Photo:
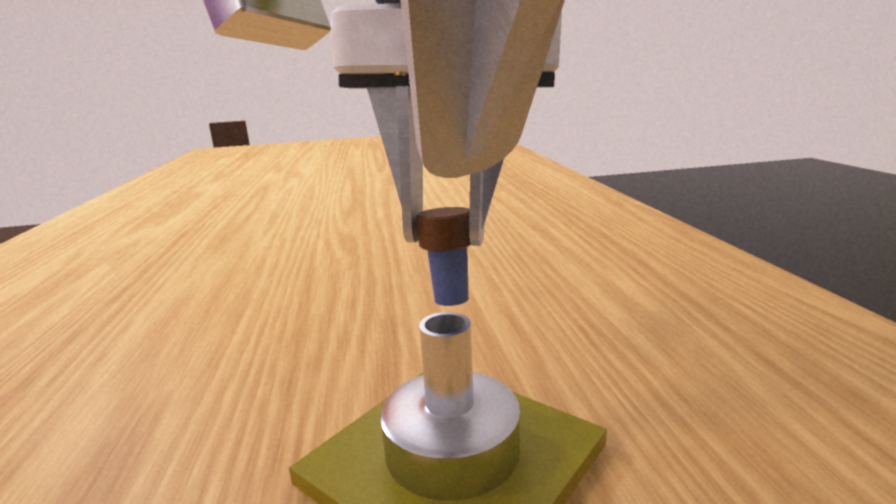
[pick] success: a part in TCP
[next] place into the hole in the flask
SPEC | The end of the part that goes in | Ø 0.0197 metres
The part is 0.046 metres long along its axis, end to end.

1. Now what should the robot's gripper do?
Swing the part's back end 5 deg closer to the camera, pivoting on its lower end. Move the part 4 mm left and 12 mm closer to the camera. Then slide it straight in.
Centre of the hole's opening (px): (445, 323)
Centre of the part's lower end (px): (451, 299)
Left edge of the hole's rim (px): (424, 324)
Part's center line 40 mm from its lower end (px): (445, 222)
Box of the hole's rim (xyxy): [424, 314, 466, 334]
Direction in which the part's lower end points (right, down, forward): [0.08, 0.97, 0.25]
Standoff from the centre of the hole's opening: 7 mm
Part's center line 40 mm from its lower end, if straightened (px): (447, 224)
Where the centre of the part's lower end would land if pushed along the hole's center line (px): (452, 312)
